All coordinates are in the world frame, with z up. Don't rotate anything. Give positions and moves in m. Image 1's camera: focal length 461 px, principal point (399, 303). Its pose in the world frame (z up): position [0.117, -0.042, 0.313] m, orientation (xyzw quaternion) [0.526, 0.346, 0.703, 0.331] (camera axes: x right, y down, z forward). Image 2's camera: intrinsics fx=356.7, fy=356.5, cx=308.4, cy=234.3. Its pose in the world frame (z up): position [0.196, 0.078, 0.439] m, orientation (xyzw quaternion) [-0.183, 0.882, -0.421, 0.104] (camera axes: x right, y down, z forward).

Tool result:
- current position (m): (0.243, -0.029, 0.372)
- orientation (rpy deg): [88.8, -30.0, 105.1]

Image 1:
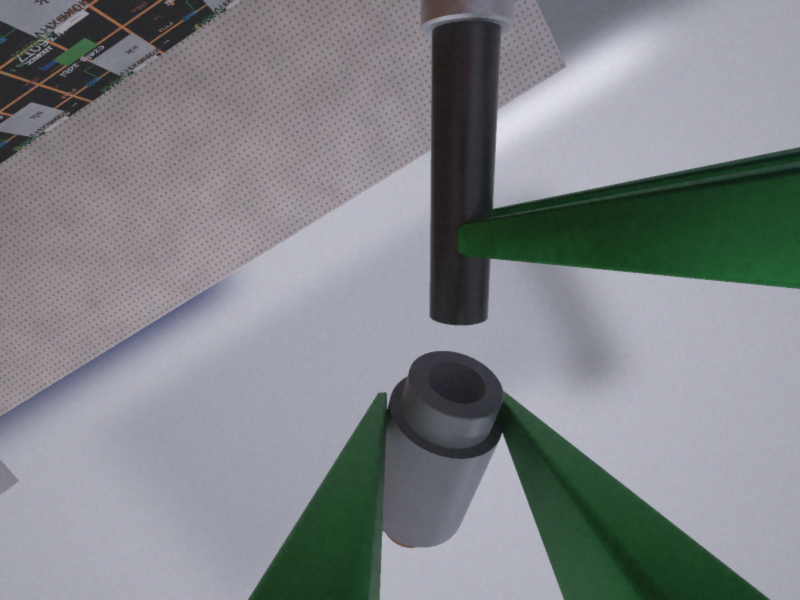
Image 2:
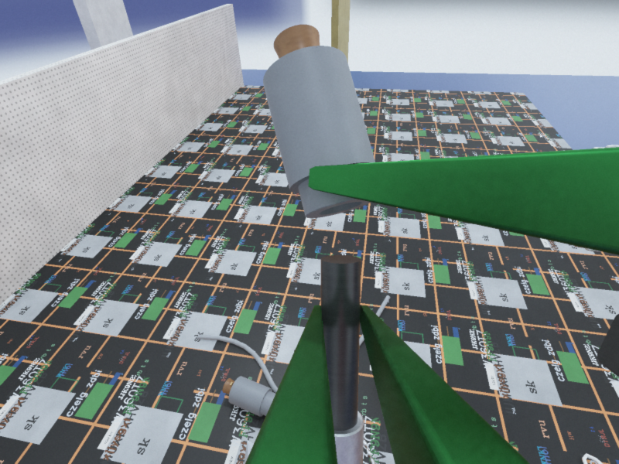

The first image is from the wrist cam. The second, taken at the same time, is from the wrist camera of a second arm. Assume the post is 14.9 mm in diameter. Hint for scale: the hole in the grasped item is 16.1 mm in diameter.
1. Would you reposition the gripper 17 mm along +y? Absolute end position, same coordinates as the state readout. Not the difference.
(0.243, -0.012, 0.372)

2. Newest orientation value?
[88.8, -30.0, 105.1]
